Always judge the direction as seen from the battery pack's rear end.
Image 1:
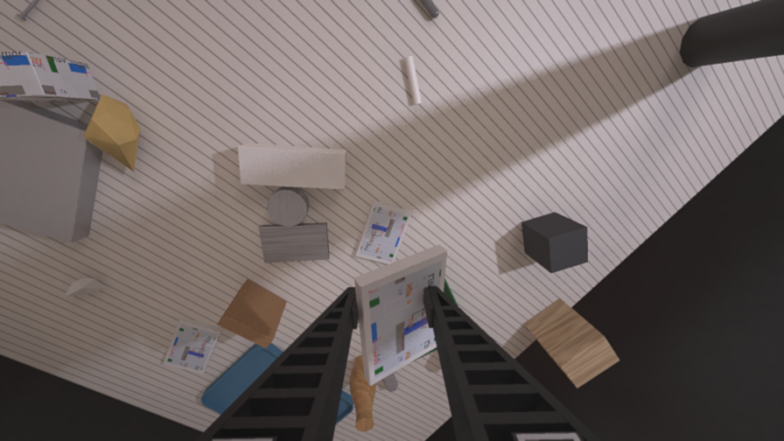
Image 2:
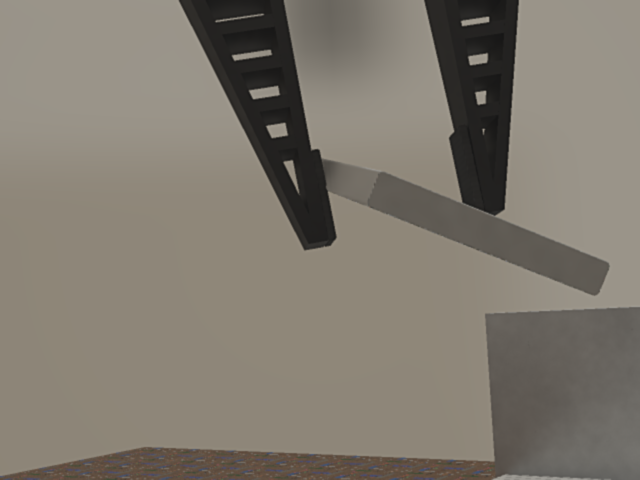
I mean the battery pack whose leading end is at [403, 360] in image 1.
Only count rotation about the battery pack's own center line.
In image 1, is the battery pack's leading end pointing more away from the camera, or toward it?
Away
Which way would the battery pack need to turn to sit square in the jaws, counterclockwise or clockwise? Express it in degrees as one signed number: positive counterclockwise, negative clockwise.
-30.8
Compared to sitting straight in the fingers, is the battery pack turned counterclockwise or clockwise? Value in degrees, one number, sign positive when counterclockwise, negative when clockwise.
30.8
